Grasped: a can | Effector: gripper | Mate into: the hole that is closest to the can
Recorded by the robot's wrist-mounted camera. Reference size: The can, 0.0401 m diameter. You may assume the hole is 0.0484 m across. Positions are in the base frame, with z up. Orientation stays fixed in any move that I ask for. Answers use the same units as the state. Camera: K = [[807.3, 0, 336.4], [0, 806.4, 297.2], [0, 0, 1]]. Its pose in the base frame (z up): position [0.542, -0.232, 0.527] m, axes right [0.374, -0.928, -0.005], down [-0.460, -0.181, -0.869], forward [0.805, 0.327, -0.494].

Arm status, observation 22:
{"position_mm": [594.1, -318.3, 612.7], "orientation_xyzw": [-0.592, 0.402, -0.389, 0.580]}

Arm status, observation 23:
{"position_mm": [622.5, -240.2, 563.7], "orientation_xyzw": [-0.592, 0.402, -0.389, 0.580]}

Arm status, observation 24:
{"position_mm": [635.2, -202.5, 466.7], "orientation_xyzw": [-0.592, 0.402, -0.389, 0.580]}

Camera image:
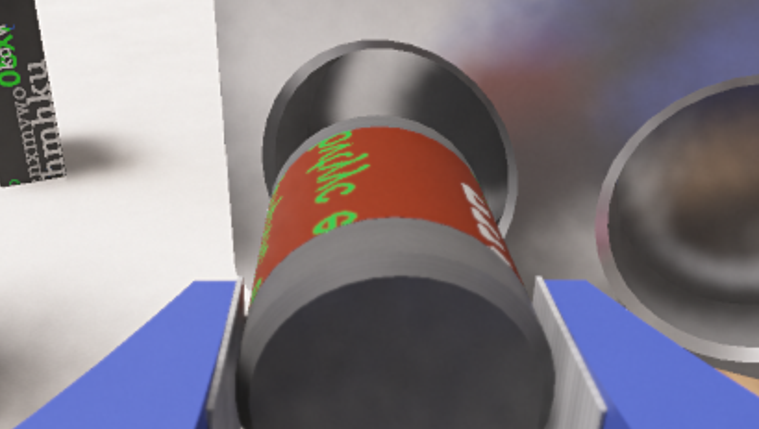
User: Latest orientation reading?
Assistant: [-0.592, 0.402, -0.389, 0.580]
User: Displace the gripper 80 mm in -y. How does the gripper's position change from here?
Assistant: [0.0, -80.0, 0.0]
